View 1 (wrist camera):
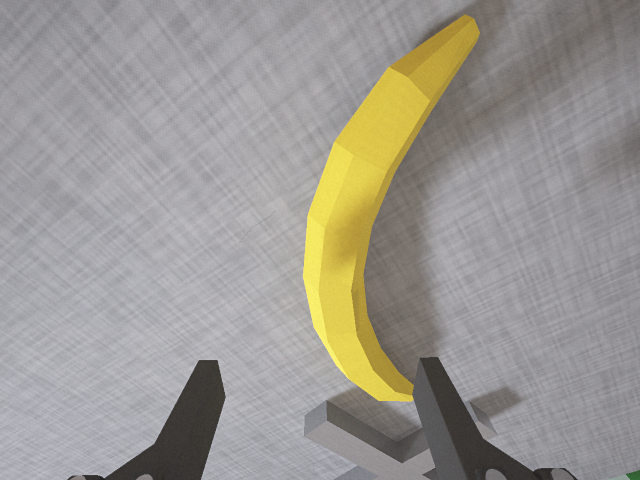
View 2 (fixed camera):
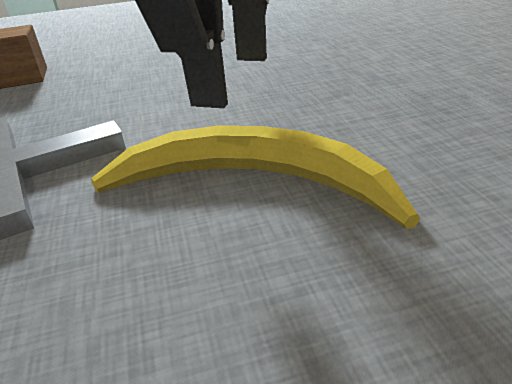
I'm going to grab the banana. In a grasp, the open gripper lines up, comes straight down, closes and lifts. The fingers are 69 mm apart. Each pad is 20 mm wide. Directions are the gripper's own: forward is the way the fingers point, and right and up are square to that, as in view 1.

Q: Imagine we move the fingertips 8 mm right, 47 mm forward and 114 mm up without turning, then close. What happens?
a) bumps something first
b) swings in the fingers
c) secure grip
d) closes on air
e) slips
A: a
